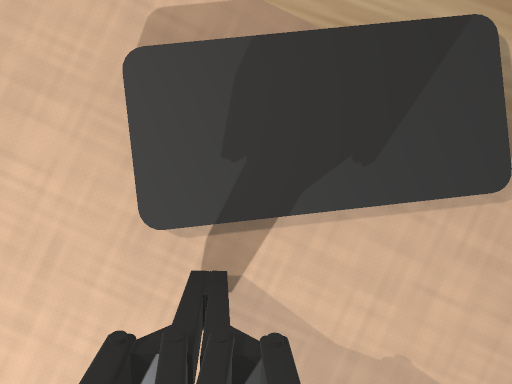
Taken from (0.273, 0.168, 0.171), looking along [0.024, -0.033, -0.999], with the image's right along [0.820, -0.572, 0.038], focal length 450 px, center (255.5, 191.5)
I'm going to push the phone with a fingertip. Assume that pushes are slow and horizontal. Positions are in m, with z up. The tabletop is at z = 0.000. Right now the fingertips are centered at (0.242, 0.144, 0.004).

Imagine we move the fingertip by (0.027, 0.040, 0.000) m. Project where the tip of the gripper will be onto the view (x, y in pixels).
(206, 157)

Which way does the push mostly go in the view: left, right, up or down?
up

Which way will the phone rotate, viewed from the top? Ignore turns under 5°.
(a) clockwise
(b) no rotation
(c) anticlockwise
a
